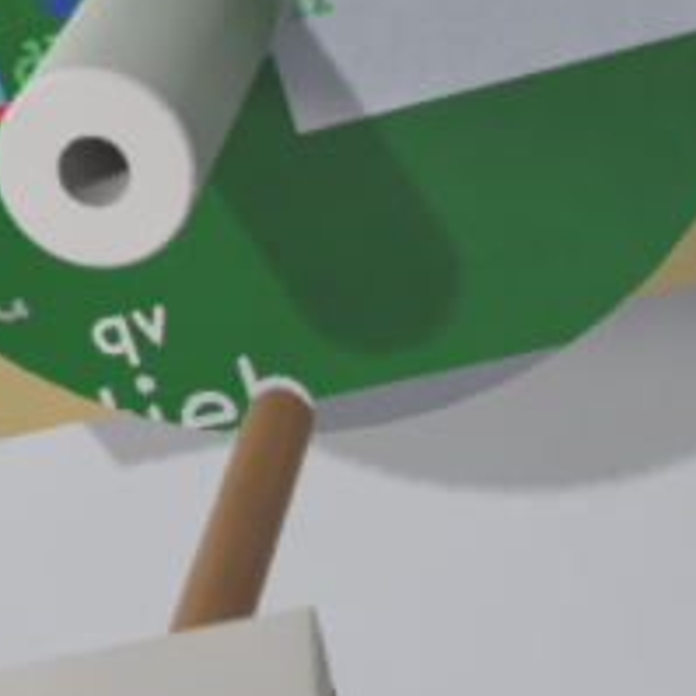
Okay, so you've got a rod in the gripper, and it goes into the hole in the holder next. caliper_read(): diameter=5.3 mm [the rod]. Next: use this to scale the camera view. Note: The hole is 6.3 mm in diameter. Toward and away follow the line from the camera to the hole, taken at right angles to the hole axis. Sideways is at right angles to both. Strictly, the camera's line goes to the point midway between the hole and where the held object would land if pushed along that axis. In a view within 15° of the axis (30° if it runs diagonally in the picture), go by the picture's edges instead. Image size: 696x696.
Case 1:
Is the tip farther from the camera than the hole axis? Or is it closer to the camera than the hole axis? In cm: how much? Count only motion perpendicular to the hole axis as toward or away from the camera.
Farther, 0.07 cm
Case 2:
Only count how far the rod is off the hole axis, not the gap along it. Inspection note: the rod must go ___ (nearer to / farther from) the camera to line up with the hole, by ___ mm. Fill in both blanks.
Nearer to, 0.7 mm
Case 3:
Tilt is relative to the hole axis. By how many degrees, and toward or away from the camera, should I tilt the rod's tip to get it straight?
3 degrees, away from the camera.
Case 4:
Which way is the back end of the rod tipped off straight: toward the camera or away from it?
The back end is tipped away from the camera.
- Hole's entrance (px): [93, 172]
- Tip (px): [280, 419]
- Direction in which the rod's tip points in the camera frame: [0.21, -0.62, 0.76]
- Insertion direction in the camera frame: [0.19, -0.58, 0.79]
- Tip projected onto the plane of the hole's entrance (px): [324, 288]
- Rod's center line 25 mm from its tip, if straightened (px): [223, 588]
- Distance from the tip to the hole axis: 2.16 cm
